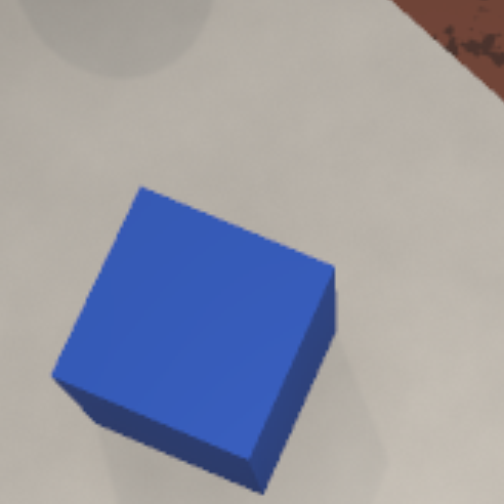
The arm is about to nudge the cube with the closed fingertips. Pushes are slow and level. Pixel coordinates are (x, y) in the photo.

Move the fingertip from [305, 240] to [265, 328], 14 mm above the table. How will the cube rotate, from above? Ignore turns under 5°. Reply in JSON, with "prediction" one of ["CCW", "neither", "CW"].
{"prediction": "CW"}
